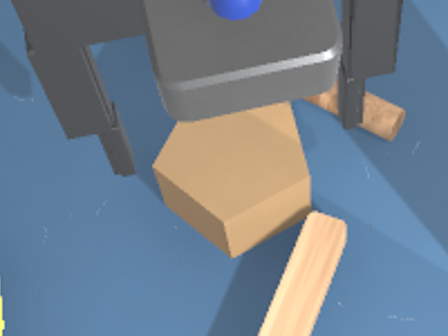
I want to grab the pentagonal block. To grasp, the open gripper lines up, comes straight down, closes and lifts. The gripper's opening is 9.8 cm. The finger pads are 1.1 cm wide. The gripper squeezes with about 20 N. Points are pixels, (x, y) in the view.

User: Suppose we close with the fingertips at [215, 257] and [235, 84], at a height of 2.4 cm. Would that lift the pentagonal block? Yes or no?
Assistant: Yes
